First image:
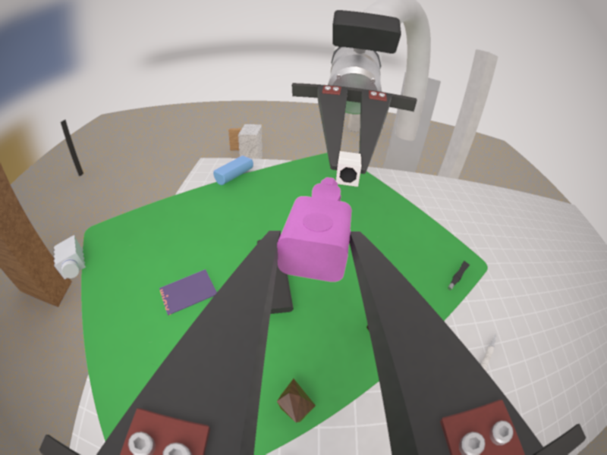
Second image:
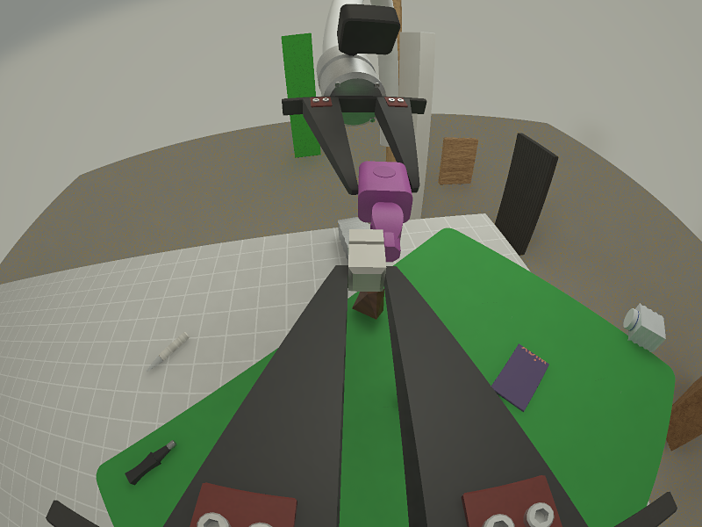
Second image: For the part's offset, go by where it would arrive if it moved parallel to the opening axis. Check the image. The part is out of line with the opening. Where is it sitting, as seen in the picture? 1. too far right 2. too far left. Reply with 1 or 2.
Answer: 1

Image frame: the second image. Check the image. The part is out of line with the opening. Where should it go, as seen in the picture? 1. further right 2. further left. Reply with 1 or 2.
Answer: 2

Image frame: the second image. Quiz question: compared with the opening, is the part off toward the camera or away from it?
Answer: Away from it

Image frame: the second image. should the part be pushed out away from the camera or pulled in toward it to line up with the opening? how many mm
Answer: pulled in toward the camera, 10 mm
